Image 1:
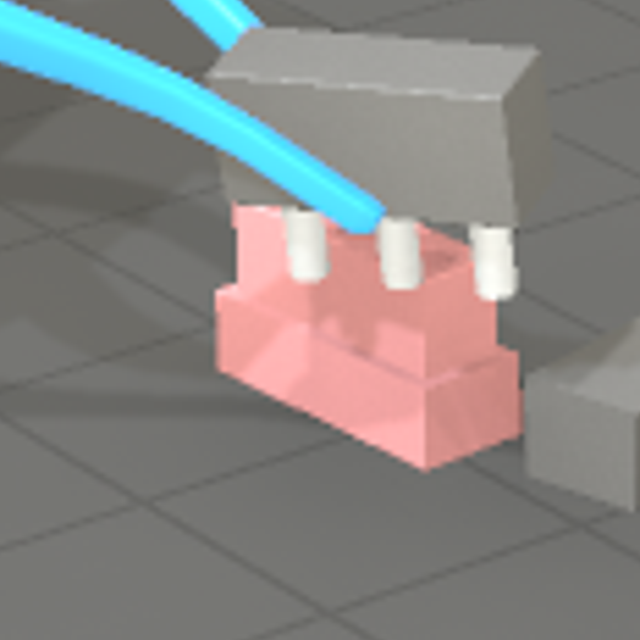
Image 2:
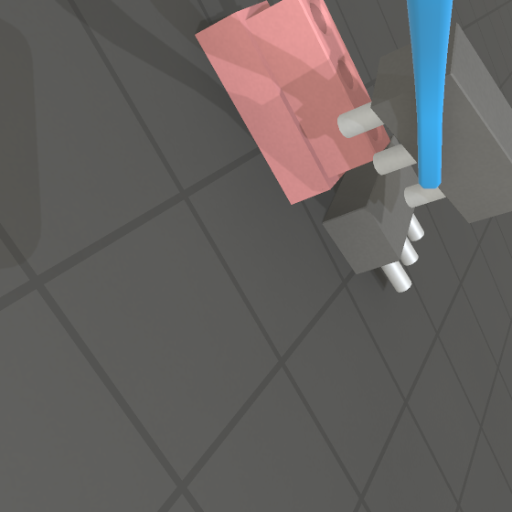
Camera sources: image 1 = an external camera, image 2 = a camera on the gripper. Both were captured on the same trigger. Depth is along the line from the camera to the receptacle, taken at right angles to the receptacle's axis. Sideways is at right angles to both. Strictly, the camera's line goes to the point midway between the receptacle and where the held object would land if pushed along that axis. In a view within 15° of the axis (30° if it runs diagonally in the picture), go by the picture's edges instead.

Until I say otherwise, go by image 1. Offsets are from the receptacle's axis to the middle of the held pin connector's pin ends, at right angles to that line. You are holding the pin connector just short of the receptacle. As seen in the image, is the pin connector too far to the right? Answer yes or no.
Yes

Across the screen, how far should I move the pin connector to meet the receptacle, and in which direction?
4.7 mm to the left

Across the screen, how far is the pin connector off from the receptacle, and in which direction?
4.7 mm to the right

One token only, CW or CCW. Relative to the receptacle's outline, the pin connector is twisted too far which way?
CCW

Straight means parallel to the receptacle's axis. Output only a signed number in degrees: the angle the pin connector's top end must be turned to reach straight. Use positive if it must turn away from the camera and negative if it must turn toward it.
5

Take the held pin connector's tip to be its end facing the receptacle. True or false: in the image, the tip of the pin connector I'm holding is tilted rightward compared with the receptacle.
True

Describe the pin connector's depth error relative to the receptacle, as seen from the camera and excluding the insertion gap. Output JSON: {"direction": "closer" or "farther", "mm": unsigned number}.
{"direction": "closer", "mm": 19.9}
